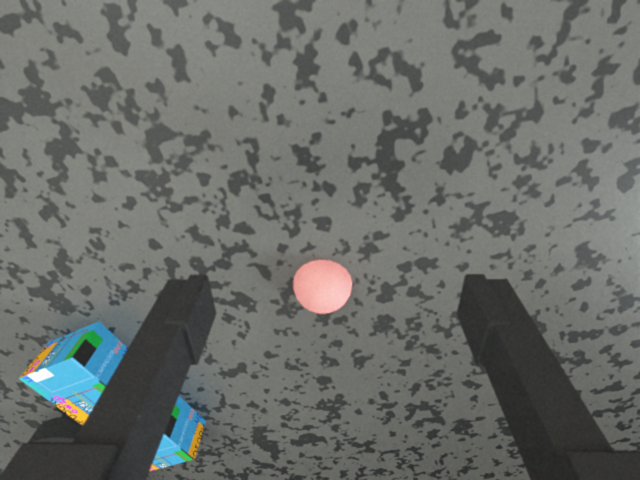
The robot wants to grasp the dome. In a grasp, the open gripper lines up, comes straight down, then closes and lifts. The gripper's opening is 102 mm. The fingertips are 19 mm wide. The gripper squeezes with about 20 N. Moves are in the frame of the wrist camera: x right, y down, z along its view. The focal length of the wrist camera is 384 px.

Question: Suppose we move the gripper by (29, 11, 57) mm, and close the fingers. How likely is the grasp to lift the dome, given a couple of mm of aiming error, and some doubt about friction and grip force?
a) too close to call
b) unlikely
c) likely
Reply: a

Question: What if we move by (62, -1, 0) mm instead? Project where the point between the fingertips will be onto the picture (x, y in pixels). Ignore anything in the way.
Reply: (483, 293)

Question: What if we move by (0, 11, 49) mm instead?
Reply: (331, 302)
